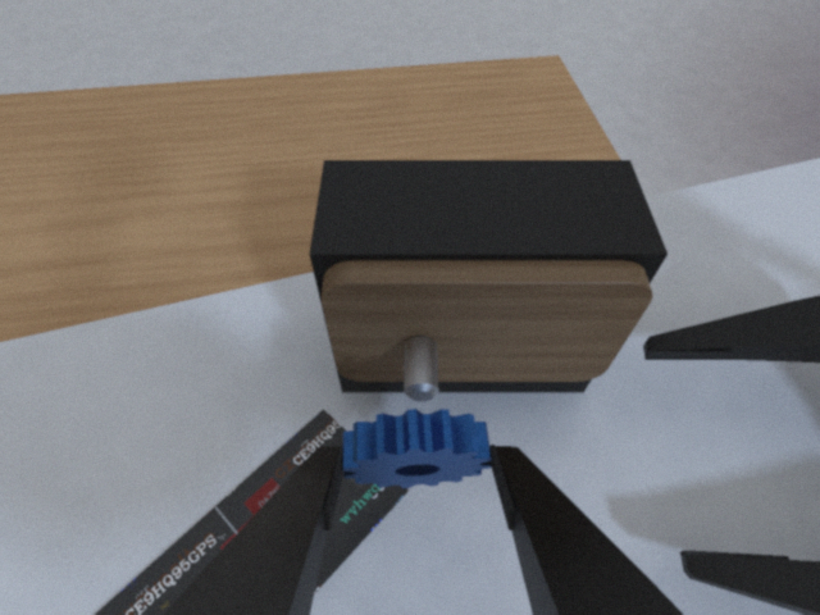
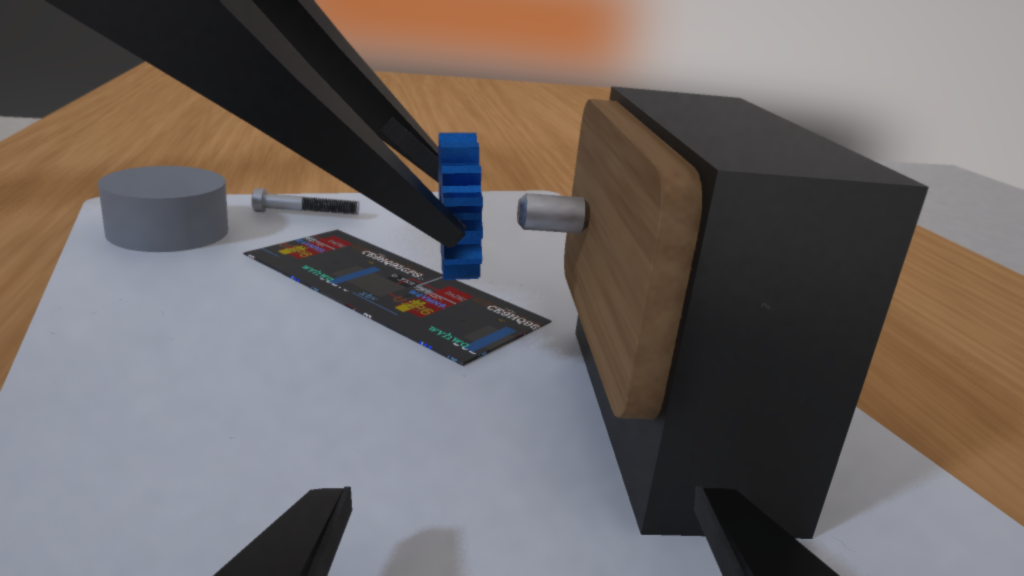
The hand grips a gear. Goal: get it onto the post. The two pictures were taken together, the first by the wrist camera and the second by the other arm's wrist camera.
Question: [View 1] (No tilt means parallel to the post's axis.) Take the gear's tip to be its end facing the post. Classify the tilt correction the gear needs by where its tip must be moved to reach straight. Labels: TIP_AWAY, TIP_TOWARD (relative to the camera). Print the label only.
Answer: TIP_AWAY
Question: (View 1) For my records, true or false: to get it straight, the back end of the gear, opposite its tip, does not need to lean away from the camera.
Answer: True
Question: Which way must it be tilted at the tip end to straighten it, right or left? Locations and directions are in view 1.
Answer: right
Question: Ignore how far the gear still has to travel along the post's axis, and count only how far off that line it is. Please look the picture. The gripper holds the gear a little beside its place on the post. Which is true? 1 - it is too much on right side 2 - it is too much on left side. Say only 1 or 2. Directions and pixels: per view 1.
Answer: 2
